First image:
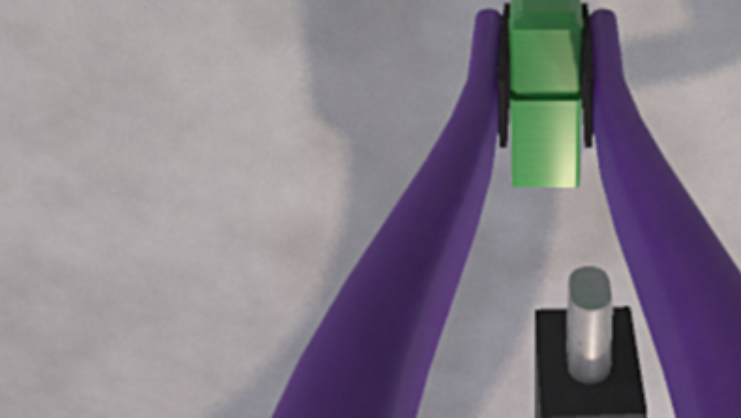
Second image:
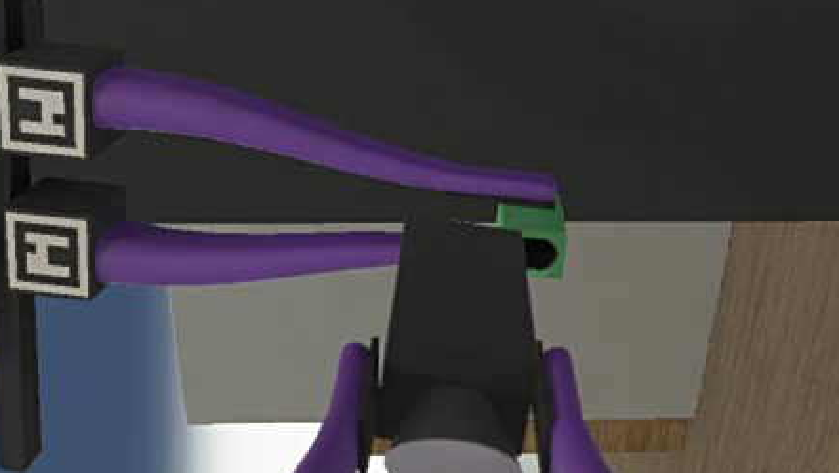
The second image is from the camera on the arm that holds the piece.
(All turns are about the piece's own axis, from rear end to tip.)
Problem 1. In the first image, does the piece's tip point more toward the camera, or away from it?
Toward

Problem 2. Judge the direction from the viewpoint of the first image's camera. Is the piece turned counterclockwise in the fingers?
Yes

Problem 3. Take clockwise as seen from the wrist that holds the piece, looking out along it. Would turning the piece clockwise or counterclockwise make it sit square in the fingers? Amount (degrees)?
7 degrees counterclockwise

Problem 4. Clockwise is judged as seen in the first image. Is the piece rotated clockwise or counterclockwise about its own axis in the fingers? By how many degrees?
7 degrees counterclockwise

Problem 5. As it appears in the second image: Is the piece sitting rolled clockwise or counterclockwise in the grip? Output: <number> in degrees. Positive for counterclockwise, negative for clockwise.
-7
